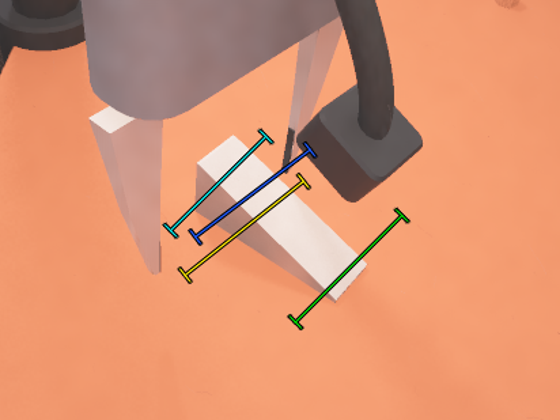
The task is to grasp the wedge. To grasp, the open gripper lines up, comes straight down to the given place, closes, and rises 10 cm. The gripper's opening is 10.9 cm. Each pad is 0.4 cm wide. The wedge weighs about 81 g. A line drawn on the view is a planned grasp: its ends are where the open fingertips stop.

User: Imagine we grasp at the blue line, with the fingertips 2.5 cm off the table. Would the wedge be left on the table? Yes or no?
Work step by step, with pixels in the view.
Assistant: Open fingertips: (195, 236) and (310, 149)
Way in: clear.
The fingers overlap it by 0.8 cm from their tips.
Width at the pads: 3.5 cm
Once gripped, the pads press on it head-on.
Weight: about 81 g
Center of mass: (260, 210), 0.7 cm horizontally from the middle of where it's gripped
The pads can hold that.
Answer: No
